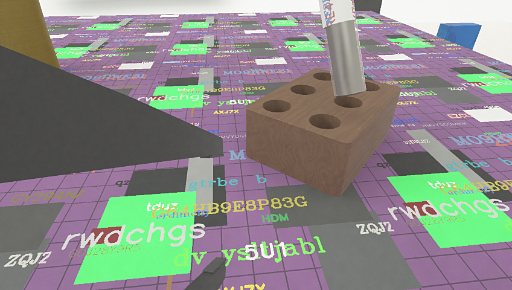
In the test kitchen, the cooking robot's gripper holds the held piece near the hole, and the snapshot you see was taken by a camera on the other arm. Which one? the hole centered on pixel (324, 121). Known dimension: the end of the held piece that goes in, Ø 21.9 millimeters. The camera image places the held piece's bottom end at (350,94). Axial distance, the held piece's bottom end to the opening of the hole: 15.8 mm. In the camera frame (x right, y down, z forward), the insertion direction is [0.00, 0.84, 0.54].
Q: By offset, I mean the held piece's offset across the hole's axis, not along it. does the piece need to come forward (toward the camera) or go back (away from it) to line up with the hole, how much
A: forward, 16.1 mm
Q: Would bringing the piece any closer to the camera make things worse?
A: No
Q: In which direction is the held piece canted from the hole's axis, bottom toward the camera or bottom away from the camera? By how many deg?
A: Toward, 16 degrees
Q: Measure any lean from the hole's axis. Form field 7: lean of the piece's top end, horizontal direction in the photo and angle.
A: Left, 18°
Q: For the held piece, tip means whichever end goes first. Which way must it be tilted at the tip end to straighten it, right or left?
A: left
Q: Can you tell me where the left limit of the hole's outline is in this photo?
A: (308,118)
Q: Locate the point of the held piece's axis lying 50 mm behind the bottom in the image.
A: (338,20)
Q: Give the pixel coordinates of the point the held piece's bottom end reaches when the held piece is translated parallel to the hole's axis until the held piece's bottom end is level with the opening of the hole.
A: (346,113)
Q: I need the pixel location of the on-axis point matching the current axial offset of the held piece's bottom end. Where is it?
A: (327,100)
